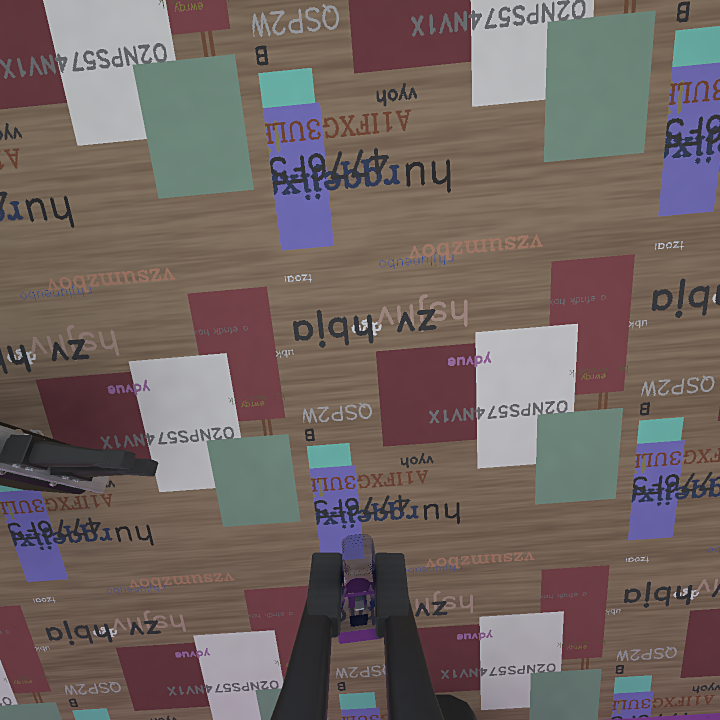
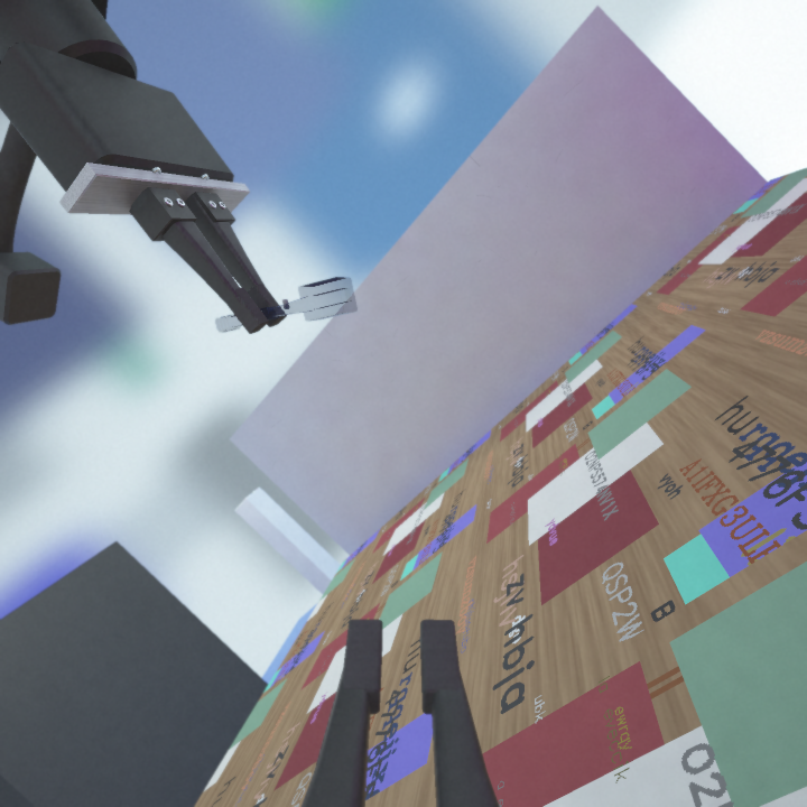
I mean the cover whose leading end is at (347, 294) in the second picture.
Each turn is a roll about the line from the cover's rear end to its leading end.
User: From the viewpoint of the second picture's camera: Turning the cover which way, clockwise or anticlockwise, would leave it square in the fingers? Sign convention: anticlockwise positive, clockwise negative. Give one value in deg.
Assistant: +7

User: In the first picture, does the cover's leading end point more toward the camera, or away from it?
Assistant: away

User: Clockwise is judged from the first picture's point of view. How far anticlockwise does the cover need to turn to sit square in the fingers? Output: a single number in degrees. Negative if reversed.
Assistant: -7
